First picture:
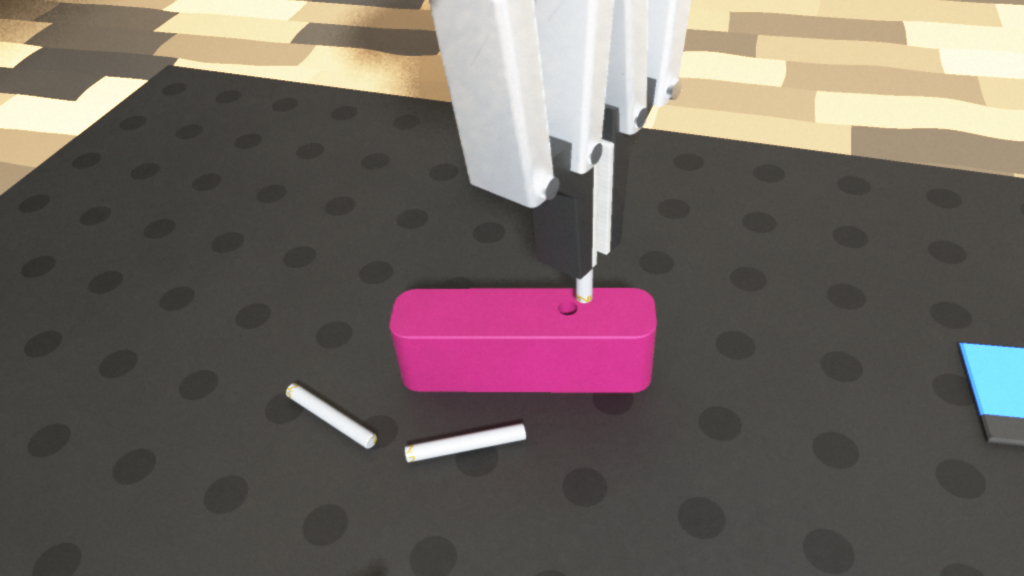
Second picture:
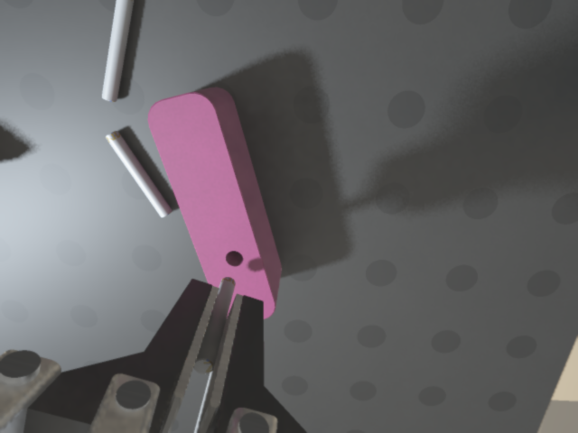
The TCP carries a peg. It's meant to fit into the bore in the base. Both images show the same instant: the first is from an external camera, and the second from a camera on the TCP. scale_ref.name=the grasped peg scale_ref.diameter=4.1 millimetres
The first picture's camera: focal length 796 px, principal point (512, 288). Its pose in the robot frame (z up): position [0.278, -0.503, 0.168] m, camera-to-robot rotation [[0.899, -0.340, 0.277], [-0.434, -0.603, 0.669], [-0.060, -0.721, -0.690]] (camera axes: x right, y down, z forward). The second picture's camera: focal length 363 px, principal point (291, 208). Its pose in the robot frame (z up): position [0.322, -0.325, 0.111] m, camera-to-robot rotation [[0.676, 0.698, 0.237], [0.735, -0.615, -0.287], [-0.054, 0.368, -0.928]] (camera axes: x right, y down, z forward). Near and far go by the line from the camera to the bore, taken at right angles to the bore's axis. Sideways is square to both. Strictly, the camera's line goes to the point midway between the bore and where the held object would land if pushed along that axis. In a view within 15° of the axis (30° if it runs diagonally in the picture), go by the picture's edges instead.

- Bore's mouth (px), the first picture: (567, 308)
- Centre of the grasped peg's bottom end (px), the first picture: (584, 298)
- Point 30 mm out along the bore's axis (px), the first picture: (566, 217)
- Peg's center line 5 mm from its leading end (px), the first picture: (584, 282)
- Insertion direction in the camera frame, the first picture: [0.06, 0.72, 0.69]
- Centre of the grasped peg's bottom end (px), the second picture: (228, 282)
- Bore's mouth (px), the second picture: (234, 258)
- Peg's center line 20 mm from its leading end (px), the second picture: (213, 332)
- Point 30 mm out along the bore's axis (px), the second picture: (205, 330)
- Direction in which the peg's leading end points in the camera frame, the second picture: [0.00, -0.36, 0.93]
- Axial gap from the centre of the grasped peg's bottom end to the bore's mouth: 5 mm
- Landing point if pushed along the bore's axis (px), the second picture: (232, 272)
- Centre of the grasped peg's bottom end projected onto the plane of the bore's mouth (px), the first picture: (584, 313)
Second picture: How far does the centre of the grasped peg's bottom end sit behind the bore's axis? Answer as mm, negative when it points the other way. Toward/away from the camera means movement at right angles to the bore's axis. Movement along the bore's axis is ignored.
4
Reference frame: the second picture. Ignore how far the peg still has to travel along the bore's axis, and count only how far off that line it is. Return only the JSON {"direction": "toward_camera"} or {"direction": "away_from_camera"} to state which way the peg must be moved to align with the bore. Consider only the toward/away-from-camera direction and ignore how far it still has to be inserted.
{"direction": "toward_camera"}
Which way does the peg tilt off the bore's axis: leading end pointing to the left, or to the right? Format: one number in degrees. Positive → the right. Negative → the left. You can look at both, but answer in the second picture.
-3
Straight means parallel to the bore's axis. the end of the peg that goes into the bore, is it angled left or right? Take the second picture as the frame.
left
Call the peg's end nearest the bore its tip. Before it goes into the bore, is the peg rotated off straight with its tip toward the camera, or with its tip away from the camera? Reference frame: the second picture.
It's rotated with its tip away from the camera.
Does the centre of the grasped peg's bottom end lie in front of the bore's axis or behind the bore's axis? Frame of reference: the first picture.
In front
